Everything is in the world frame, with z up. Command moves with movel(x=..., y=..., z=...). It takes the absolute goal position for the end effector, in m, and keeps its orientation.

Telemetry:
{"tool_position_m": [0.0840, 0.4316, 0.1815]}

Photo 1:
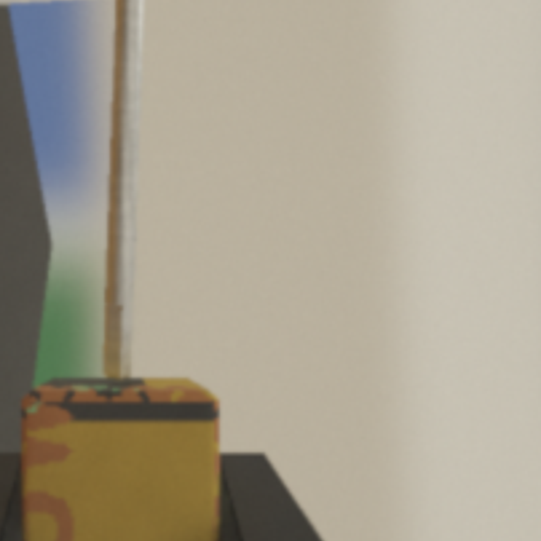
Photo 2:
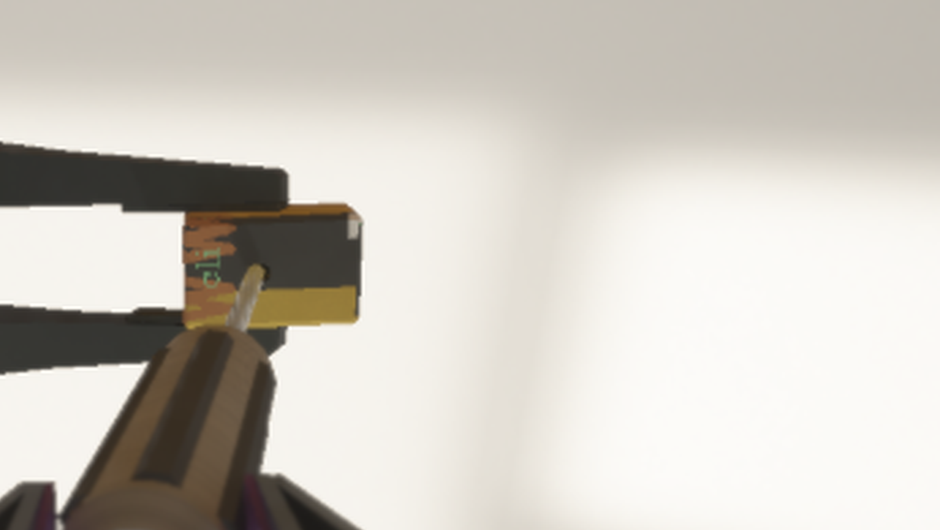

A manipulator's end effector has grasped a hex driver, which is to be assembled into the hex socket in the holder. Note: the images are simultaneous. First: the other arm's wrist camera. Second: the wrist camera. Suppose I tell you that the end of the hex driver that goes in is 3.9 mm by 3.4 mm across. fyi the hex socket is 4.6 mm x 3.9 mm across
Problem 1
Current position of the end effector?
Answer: [0.0840, 0.4316, 0.1815]
